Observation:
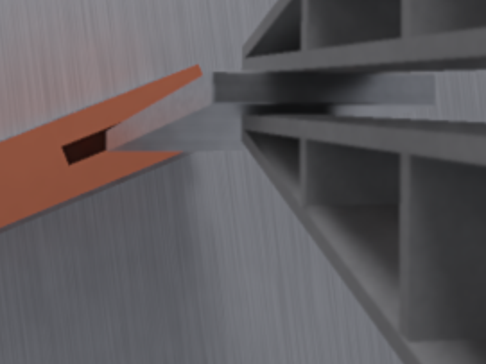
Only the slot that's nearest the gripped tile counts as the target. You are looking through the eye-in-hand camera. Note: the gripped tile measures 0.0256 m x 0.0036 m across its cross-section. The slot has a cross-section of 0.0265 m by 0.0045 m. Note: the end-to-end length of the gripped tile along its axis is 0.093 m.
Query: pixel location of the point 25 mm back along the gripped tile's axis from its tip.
(206, 131)

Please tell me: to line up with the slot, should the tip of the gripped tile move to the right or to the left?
left

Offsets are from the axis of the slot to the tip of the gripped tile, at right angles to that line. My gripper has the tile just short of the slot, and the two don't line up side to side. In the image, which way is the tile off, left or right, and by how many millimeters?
Right, 3.3 mm

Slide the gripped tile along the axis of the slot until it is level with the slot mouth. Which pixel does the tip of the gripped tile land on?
(137, 156)

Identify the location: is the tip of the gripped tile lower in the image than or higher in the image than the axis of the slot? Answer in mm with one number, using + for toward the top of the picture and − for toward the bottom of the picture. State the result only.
-5.0

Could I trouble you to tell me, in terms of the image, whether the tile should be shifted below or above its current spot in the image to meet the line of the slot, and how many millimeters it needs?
Above, 5.0 mm

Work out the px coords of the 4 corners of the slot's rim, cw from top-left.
(60, 146), (174, 100), (181, 119), (68, 165)

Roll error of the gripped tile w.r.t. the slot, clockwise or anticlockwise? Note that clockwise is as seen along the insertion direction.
clockwise

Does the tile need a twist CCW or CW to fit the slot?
It needs a 22° twist CCW.

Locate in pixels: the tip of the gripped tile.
(178, 141)

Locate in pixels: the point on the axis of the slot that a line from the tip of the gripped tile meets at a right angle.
(160, 112)

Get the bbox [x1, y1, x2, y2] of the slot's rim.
[60, 100, 181, 165]

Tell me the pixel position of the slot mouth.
(122, 132)

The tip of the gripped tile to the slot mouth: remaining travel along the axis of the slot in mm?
Unclear when looking along the axis: probably 40 to 70 mm. A side view would help.

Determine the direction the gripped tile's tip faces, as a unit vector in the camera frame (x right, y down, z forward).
[-0.26, 0.12, 0.96]
